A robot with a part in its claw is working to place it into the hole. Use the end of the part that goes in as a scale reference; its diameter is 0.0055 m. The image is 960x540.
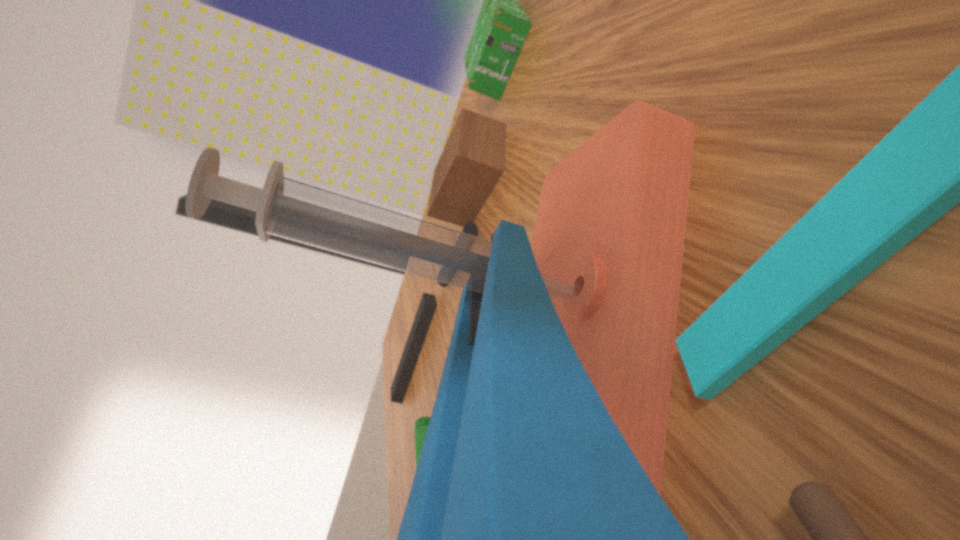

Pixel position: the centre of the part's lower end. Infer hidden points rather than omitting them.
[572, 292]
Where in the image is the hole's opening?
[578, 285]
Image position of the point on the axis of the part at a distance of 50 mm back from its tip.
[401, 242]
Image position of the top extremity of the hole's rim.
[581, 275]
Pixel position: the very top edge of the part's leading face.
[574, 285]
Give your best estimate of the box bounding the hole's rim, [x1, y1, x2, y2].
[573, 275, 583, 295]
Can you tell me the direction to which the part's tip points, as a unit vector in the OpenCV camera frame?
[0.92, 0.27, 0.28]
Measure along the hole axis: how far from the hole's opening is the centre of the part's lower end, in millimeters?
2.3 mm
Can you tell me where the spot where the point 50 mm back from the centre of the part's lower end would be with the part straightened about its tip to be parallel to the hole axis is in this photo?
[400, 244]
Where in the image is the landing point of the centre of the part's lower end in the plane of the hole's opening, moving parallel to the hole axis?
[579, 294]
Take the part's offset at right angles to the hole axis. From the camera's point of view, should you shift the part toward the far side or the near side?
The far side
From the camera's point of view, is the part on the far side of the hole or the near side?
The near side
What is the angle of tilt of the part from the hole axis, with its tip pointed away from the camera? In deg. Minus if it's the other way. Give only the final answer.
1
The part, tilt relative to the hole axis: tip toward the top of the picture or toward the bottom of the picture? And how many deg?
Down, 1°
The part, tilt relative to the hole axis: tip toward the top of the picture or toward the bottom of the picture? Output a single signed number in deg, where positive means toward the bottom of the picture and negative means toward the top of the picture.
1
